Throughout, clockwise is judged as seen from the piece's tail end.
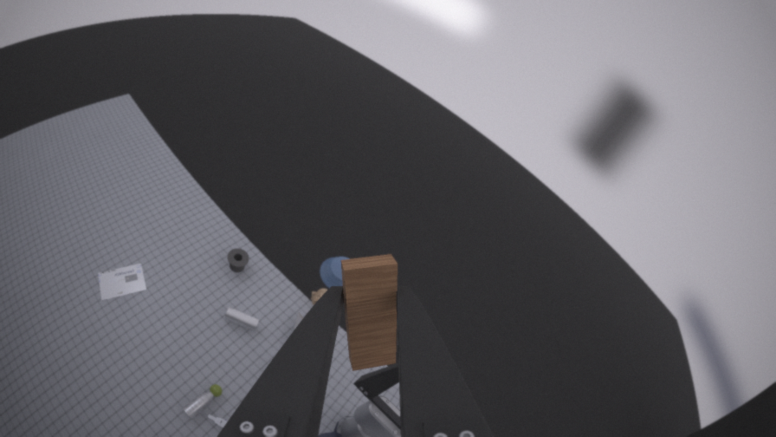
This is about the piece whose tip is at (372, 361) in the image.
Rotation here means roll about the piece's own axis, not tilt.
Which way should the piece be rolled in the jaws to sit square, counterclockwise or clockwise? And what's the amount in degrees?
16 deg clockwise
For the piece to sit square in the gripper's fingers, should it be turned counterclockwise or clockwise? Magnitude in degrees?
16 deg clockwise
